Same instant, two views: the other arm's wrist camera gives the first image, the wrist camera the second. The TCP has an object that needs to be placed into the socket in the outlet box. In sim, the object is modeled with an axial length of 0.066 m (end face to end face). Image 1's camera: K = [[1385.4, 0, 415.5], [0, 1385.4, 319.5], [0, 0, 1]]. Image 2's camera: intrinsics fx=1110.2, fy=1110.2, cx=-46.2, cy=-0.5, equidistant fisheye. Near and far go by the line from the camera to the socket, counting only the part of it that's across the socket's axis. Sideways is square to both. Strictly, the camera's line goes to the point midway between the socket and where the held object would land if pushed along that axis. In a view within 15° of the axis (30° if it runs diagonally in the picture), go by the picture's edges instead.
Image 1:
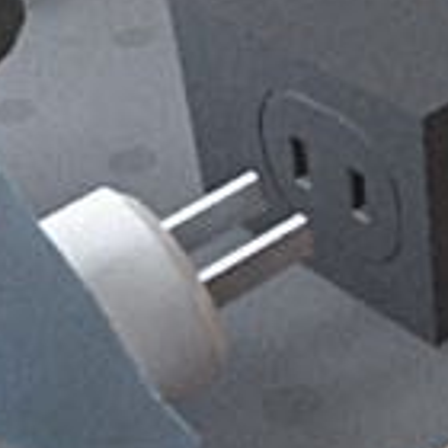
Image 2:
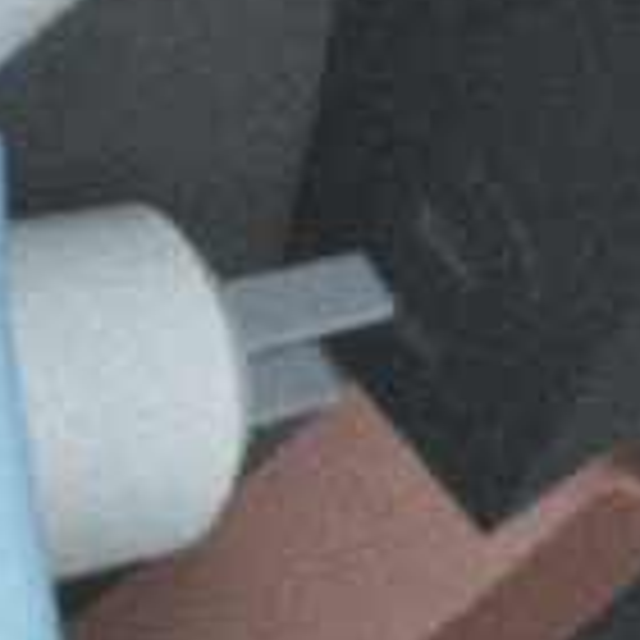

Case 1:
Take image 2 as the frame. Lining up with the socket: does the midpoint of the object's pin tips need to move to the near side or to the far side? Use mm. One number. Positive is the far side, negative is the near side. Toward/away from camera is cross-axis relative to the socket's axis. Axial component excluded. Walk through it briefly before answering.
Image 2: tip at (352, 328), socket at (431, 288)
Image 1: tip at (284, 211), socket at (328, 178)
Let g be the gap along the axis, d the offset away from image 2's camera, and s the offset downward in image 2
s ≈ 0.0 mm
In image 2 it looks 8.1 mm out along the axis: 0.82 g + 0.58 d = 8.1
In image 1 it looks 0.9 mm across the axis (down is positive): 0.93 d - 0.38 s = 0.9
Solving: g = 9.2 mm, d = 1.0 mm
So: -1.0

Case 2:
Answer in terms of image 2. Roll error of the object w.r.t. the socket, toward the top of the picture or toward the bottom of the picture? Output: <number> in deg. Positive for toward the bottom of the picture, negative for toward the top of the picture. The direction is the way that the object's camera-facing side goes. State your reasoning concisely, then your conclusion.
Across its tip, its midline runs from (336, 303) to (368, 354)
Matched to the socket, that would run from (336, 304) to (369, 353)
So it's rolled about 2° toward the bottom of the picture
So: 2

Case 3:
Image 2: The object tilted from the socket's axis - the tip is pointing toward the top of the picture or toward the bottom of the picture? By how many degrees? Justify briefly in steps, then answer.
Tip at (352, 328)
30 mm back along its center line: (48, 399)
If it were straight, that would be at (61, 462)
The difference has a component of 62.8 px toward the top of the picture
At about 12.06 px/mm, that's 62.8 / 12.06 = 5.2 mm
Its tail end leans asin(5.2 / 30) = 10° that way, so its tip points toward the bottom of the picture
So: down, 10°
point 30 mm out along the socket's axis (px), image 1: (163, 273)
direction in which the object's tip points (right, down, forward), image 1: [0.79, -0.51, 0.34]
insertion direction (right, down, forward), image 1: [0.71, -0.48, 0.51]
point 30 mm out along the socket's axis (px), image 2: (163, 419)
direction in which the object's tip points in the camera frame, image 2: [0.96, -0.07, 0.28]
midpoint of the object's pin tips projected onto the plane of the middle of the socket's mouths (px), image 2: (425, 290)
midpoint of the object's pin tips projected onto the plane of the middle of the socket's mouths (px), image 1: (332, 183)
